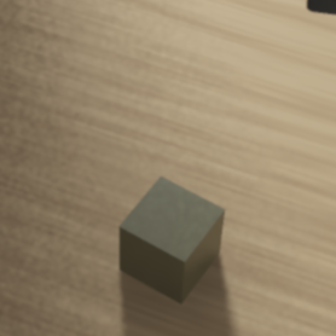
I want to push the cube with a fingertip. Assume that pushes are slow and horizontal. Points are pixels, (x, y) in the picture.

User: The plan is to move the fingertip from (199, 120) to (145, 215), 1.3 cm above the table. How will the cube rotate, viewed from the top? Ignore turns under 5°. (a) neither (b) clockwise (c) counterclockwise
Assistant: c
